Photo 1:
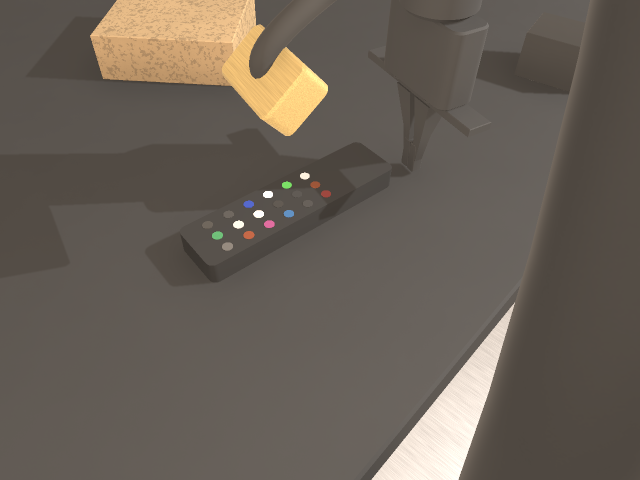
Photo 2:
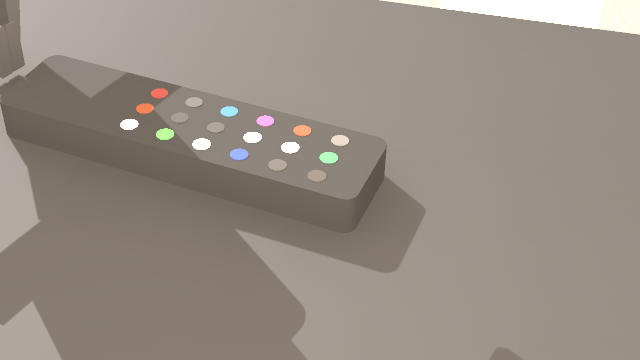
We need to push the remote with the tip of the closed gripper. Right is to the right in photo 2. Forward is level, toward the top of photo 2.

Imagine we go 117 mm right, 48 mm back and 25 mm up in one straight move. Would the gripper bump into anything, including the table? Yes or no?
Yes
